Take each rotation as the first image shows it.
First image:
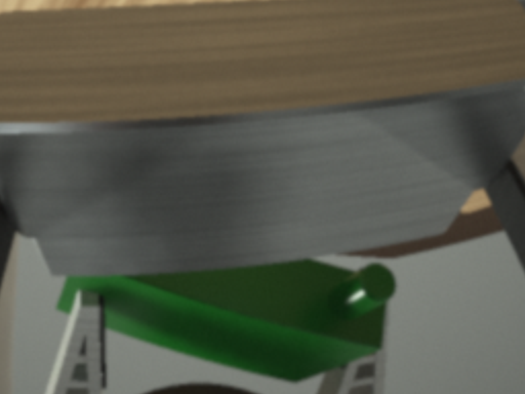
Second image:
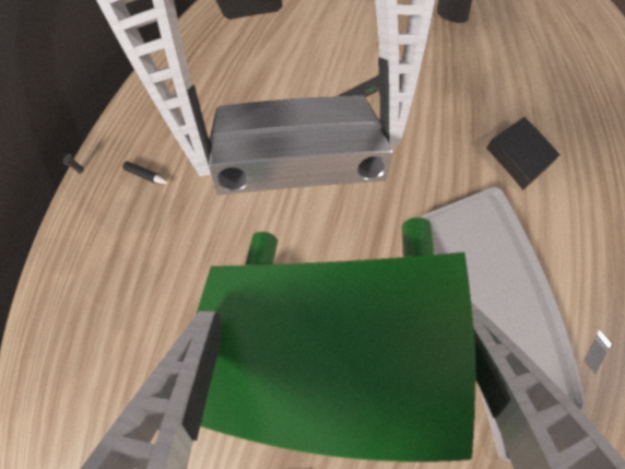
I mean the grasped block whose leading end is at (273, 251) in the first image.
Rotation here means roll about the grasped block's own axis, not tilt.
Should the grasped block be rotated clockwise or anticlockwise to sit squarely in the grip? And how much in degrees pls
19° anticlockwise
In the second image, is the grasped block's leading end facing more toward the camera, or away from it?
away
